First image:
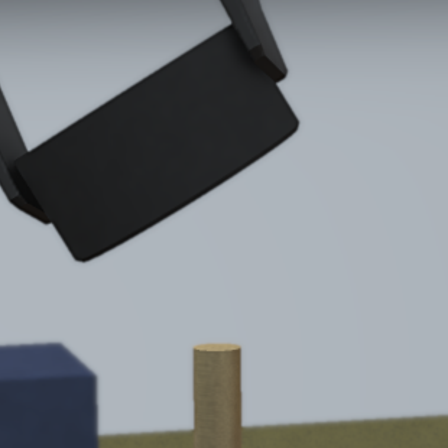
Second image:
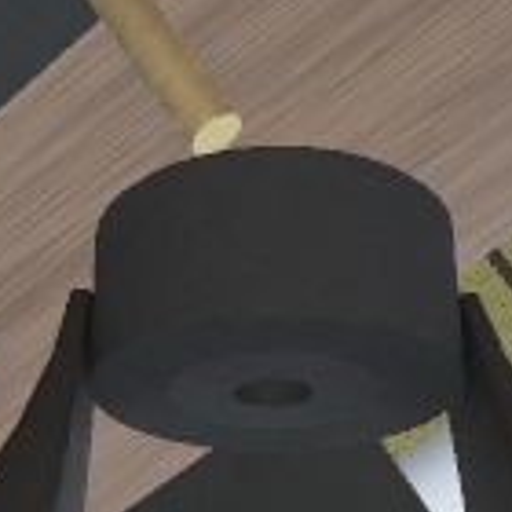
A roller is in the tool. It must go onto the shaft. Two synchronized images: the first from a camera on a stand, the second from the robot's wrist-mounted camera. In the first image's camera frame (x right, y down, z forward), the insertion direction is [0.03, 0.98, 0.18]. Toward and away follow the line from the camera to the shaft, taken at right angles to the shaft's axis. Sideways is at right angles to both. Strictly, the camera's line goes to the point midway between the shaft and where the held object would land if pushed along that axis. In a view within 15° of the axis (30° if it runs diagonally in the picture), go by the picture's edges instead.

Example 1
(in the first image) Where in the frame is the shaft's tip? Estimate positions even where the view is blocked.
(216, 347)
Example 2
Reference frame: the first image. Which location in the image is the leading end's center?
(189, 196)
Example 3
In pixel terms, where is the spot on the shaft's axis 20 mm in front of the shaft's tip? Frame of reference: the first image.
(215, 203)
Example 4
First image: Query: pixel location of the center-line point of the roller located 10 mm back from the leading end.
(152, 136)
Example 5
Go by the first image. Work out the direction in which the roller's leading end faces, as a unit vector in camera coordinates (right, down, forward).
[0.53, 0.84, 0.07]
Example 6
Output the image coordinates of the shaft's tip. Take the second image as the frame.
(216, 135)
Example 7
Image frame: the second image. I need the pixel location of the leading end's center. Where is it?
(272, 238)
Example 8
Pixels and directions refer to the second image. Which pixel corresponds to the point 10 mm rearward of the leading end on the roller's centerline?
(273, 324)
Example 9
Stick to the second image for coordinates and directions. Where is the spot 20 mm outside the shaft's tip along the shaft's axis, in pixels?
(305, 259)
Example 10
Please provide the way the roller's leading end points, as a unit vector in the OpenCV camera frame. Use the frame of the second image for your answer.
[0.02, -0.92, 0.38]
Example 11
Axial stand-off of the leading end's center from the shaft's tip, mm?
20.2 mm
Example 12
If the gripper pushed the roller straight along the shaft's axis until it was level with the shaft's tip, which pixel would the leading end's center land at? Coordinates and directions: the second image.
(178, 105)
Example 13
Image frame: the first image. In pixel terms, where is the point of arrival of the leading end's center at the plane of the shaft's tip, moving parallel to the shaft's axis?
(190, 336)
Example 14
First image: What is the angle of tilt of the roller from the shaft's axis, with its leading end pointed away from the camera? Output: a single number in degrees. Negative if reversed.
-1
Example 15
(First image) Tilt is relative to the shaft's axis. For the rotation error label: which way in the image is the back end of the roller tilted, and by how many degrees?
Left, 31°
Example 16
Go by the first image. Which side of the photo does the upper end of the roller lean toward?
The left.
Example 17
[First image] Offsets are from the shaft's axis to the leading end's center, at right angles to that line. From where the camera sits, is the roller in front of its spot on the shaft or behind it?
behind
